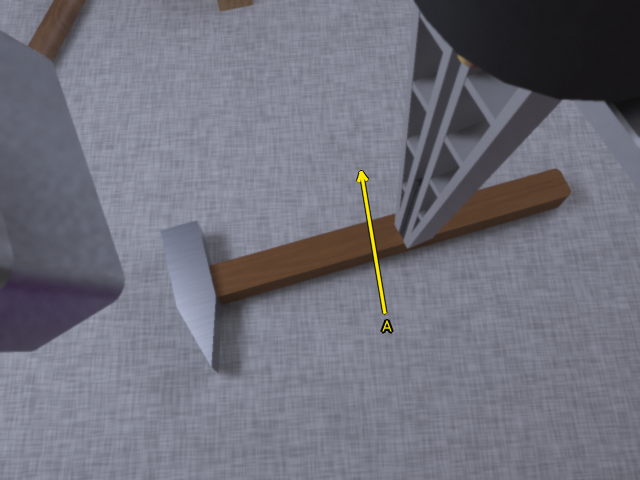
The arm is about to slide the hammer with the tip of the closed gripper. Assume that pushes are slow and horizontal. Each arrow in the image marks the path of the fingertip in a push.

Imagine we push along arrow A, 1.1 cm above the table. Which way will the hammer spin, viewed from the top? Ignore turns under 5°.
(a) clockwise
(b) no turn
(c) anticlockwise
c
